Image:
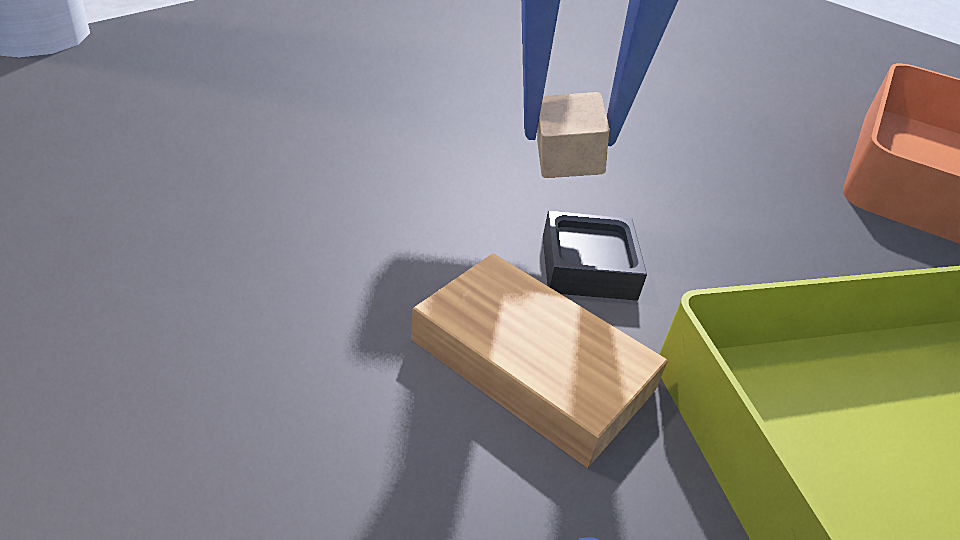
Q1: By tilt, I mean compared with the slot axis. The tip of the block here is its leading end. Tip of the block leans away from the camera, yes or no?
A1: Yes
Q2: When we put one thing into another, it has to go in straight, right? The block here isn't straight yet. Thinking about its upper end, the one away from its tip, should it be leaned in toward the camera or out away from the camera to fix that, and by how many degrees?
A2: Out away from the camera, 10 degrees.
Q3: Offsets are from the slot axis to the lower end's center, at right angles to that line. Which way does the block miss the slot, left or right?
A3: left
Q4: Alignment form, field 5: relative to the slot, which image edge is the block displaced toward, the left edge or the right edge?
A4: Left edge
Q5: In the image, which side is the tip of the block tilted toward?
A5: Right
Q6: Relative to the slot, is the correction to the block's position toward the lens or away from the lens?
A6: Toward the lens
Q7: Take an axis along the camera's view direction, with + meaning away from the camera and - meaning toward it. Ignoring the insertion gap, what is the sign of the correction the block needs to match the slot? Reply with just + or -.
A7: -
